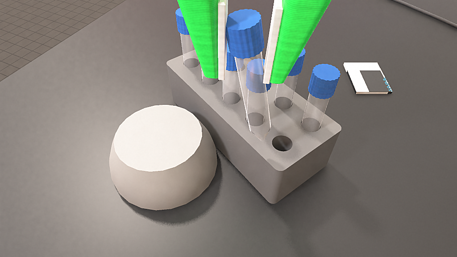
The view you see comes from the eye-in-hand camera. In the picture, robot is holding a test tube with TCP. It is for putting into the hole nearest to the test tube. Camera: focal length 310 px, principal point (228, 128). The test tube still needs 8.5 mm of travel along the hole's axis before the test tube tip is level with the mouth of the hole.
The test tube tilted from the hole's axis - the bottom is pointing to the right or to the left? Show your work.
Bottom at (262, 138)
50 mm back along its center line: (245, 38)
If it were straight, that would be at (276, 33)
The difference has a component of 29.0 px to the left
At about 3.29 px/mm, that's 29.0 / 3.29 = 8.8 mm
Its back end leans asin(8.8 / 50) = 10° that way, so its bottom points to the right
Answer: Right
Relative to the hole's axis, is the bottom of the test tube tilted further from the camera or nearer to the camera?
Further
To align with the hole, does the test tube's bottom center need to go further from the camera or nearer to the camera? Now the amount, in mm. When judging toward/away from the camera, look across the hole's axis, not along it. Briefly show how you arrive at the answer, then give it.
Bottom at (262, 138), hole at (282, 143)
Gap along the axis ≈ 8.5 mm
Pushed straight in, it lands at (260, 150)
Its miss has a component of 11.4 px nearer to the camera
Scale that way ≈ 1.73 px/mm
Offset = 11.4 / 1.73 = 6.6 mm
Answer: Further, 6.6 mm
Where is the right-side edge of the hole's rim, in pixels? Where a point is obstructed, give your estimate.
(292, 145)
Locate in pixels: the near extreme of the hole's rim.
(281, 151)
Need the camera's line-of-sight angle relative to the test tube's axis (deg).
38 deg
